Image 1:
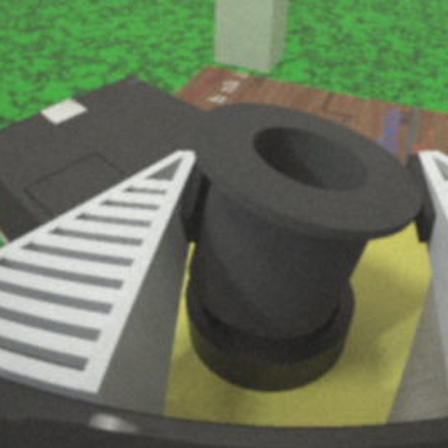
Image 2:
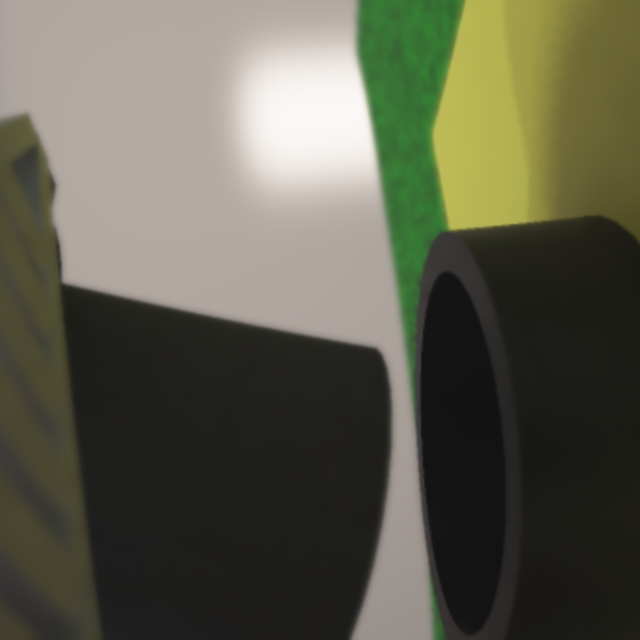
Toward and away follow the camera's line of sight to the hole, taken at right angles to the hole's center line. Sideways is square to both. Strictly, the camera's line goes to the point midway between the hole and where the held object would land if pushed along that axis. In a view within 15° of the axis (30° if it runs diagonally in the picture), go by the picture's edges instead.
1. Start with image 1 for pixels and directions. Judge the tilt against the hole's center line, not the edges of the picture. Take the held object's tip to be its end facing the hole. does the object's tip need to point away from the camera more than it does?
yes
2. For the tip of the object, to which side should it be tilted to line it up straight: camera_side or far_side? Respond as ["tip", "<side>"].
["tip", "far_side"]
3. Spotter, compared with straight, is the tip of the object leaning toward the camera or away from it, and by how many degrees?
Toward the camera, 8°
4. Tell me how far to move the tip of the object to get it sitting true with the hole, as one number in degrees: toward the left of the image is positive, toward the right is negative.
-13°
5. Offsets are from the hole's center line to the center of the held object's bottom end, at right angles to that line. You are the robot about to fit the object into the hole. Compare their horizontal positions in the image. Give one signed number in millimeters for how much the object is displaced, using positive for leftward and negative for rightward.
+1.8 mm
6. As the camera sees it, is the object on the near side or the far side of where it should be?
the near side
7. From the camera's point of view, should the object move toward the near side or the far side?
Toward the far side.
